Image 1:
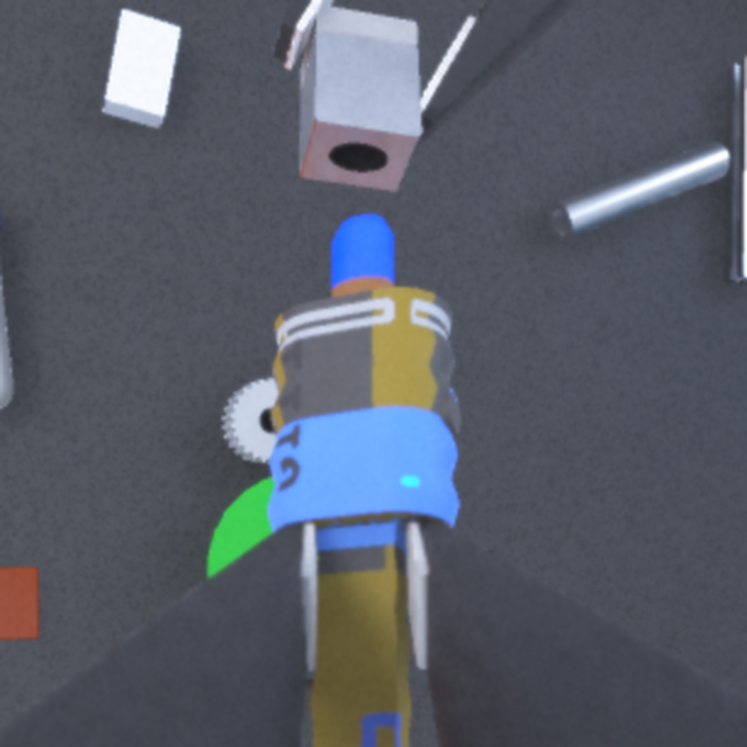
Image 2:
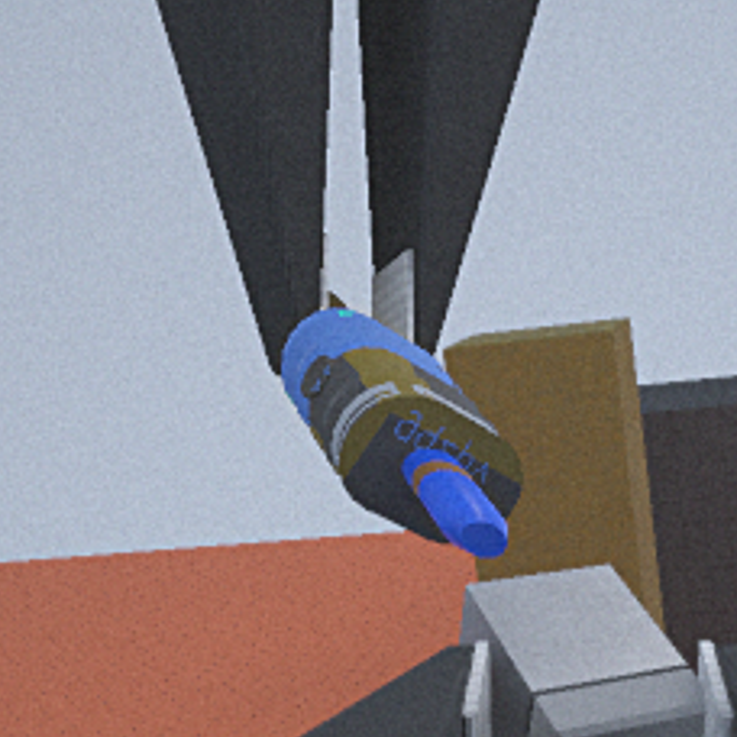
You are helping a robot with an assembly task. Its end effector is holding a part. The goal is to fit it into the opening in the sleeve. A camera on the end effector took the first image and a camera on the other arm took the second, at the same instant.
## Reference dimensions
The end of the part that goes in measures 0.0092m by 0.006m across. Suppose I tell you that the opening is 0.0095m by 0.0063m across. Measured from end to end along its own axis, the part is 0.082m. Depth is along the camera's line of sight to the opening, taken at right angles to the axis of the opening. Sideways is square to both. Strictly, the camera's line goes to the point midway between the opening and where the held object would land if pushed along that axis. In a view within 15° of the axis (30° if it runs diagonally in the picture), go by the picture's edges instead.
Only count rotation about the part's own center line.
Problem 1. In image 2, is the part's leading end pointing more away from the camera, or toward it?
toward

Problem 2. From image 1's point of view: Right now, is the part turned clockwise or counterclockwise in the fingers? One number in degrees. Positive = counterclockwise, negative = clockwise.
20

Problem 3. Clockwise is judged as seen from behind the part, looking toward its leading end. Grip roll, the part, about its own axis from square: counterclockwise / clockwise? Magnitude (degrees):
20 degrees counterclockwise

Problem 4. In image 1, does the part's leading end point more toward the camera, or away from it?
away
